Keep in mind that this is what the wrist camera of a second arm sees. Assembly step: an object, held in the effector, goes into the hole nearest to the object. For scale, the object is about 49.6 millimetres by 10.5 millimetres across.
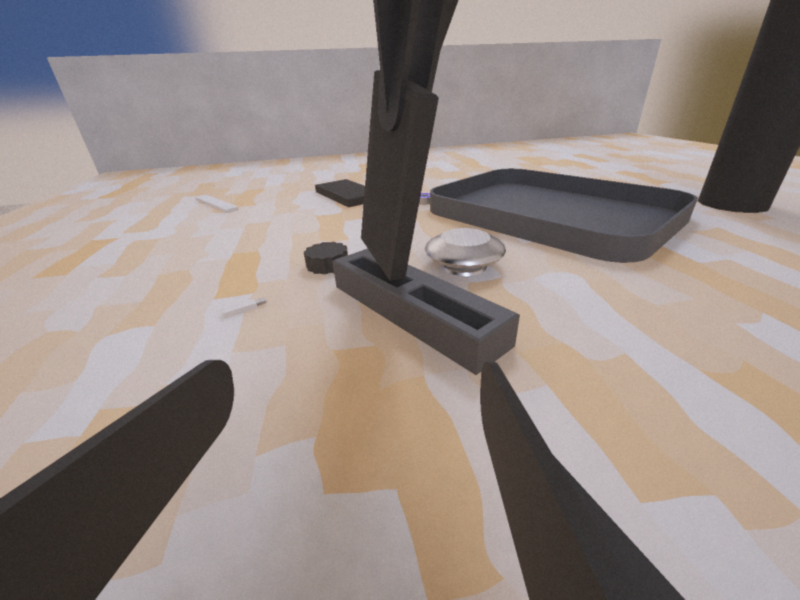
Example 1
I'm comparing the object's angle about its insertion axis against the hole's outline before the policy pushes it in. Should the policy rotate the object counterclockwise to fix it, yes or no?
Yes.

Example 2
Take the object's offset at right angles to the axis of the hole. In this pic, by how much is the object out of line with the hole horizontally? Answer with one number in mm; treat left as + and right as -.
-2 mm

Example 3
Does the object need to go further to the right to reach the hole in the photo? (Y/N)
N

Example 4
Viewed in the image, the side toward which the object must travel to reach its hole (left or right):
Left

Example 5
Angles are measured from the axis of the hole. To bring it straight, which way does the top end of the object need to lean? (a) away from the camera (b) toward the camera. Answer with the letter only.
a

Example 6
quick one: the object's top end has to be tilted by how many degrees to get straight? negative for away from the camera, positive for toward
-10°

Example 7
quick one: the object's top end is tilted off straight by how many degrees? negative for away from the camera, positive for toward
+10°

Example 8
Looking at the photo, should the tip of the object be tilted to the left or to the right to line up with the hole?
To the right.

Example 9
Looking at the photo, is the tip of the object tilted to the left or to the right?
To the left.
